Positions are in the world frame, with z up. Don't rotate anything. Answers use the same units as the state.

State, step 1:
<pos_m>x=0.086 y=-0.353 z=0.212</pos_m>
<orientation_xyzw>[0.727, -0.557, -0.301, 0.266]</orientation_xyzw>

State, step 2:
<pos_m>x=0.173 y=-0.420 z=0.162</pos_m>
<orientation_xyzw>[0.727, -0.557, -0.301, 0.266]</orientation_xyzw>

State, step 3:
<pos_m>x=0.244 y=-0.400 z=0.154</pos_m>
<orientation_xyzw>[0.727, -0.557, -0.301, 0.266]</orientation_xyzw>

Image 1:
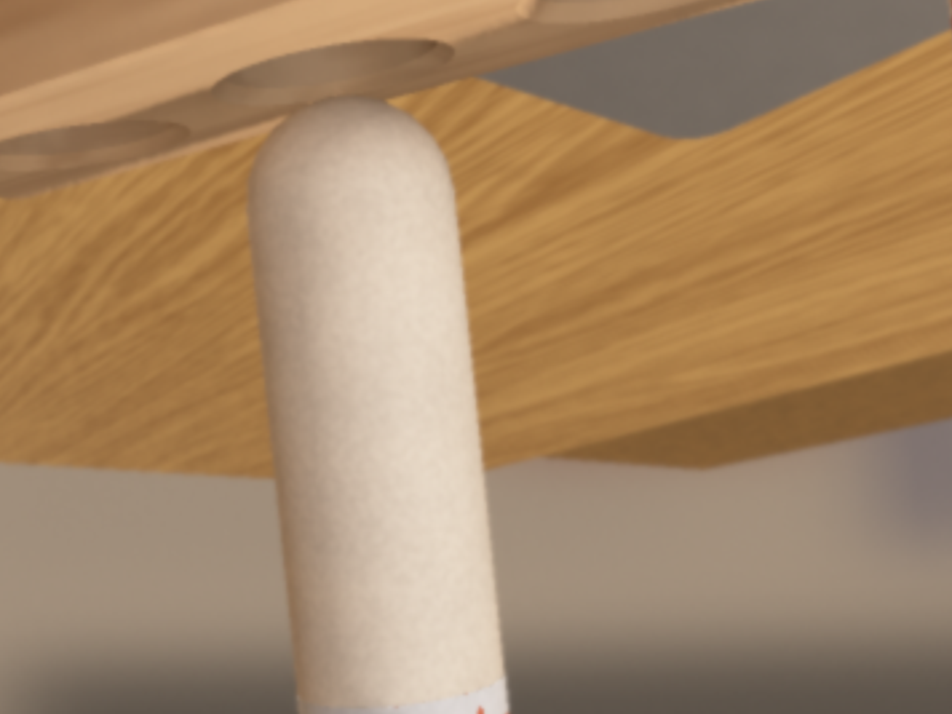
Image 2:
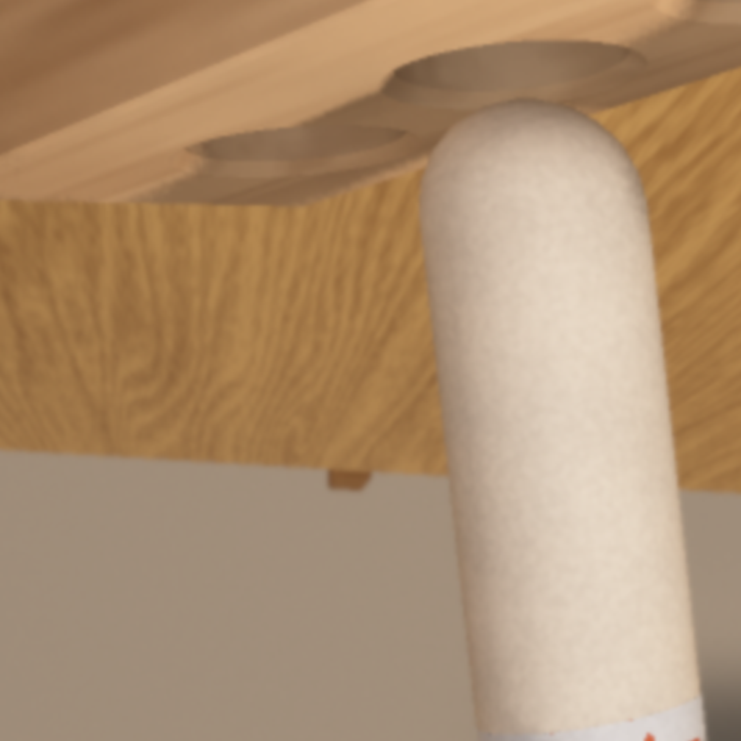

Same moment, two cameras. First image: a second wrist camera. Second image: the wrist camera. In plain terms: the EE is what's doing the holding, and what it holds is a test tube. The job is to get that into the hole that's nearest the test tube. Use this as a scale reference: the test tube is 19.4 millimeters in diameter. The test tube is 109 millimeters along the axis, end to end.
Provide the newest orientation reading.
[0.727, -0.557, -0.301, 0.266]

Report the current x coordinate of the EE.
0.244
